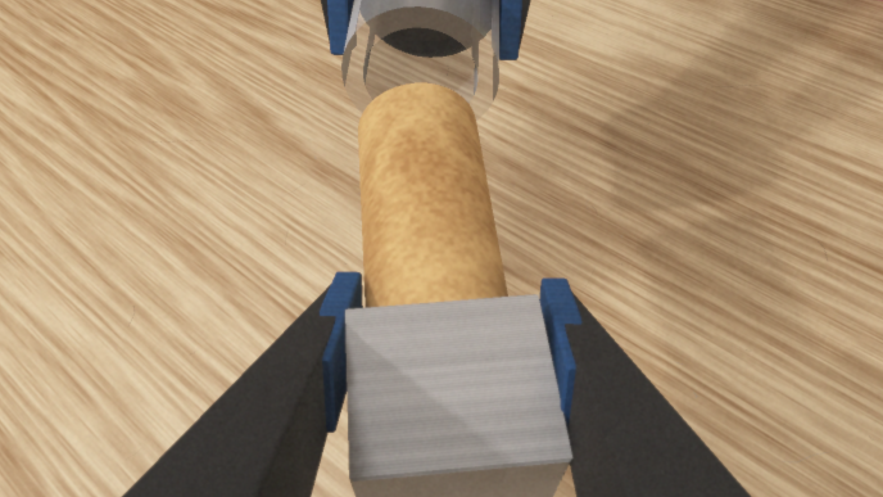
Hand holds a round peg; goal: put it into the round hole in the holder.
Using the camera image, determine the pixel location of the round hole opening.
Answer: (420, 79)
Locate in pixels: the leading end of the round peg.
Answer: (417, 131)
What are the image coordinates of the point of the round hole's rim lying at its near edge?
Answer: (425, 28)
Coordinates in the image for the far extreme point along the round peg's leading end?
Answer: (413, 173)
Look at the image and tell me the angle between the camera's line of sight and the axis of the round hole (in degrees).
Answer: 38.7°
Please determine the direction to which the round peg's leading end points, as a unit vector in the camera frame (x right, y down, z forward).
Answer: [-0.09, -0.84, 0.54]
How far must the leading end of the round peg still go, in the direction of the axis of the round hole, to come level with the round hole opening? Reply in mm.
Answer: 18 mm
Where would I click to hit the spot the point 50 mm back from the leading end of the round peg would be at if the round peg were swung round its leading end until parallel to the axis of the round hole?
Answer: (402, 287)
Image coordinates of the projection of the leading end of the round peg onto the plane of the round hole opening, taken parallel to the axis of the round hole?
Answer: (421, 86)
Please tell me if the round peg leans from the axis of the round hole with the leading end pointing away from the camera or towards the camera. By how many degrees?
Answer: away, 0.8°
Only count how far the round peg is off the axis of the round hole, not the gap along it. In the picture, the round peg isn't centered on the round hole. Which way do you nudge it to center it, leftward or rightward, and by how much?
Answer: Leftward, 1 mm
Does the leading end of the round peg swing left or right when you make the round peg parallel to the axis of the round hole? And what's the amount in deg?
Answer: right, 8.3°
